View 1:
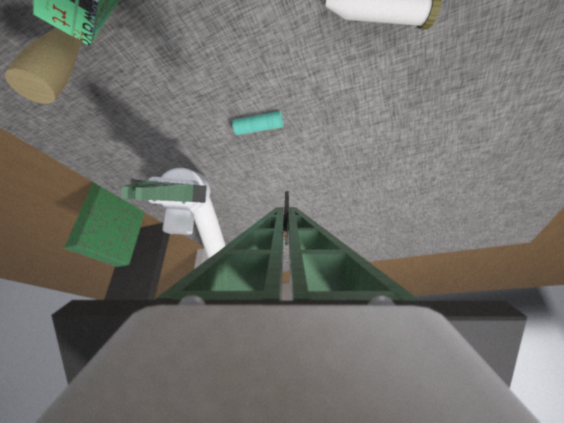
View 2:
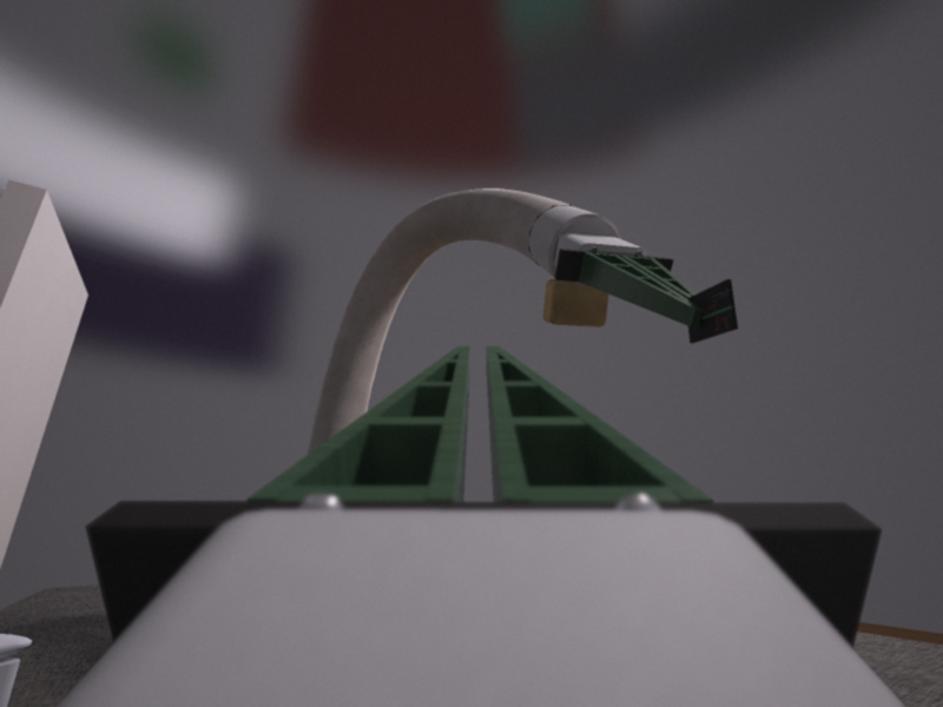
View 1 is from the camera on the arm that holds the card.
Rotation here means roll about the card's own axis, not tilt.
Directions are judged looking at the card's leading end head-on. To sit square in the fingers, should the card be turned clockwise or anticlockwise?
clockwise

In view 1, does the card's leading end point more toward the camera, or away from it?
away

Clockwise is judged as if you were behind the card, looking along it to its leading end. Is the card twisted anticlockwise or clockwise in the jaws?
clockwise
